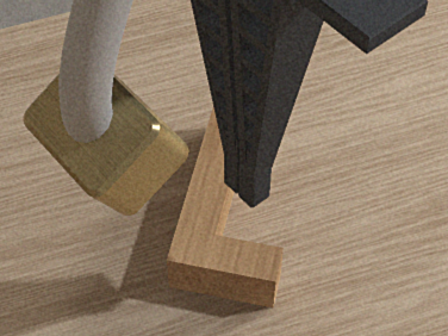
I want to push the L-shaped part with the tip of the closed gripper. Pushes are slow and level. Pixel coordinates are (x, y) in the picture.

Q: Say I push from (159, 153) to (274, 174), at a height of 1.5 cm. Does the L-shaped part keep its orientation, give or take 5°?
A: No.
